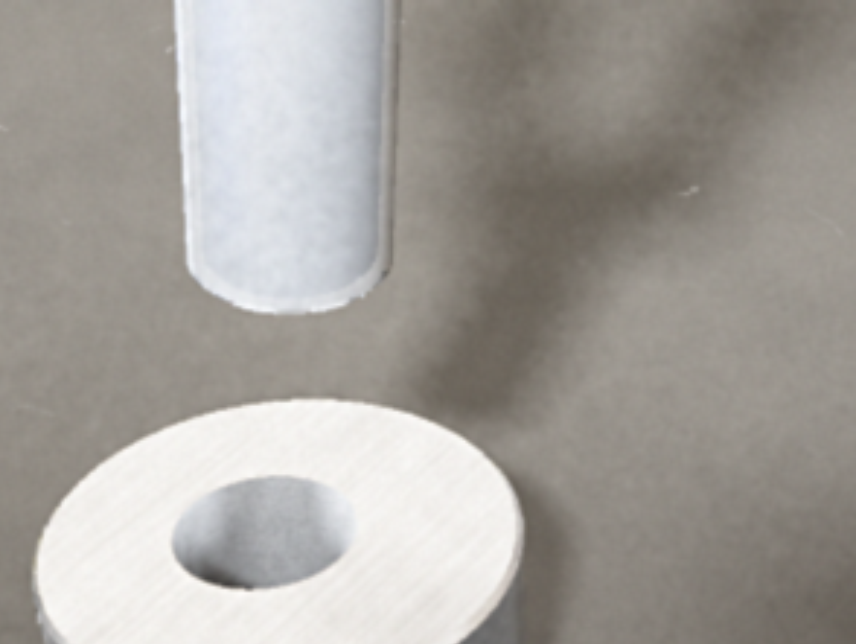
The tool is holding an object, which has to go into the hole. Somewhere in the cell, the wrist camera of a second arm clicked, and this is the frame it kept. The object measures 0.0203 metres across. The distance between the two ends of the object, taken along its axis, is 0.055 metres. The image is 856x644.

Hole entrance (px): (263, 530)

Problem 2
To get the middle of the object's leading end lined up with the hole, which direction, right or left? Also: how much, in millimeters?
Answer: 7 mm left
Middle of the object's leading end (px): (290, 267)
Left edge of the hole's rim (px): (170, 543)
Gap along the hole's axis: 33 mm

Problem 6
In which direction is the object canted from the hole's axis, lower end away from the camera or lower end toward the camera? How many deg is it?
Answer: 0 degrees
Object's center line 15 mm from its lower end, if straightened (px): (272, 124)

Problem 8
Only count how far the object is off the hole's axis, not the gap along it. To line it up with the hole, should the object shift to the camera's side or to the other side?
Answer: the other side

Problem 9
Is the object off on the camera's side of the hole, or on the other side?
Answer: the camera's side

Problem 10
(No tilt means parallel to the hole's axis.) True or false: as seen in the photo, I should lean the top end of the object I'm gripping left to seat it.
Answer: True
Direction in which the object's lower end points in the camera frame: [0.01, 0.75, 0.66]
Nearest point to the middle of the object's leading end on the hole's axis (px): (224, 267)
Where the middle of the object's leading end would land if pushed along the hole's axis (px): (323, 532)
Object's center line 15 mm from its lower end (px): (289, 122)
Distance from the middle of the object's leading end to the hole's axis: 7 mm
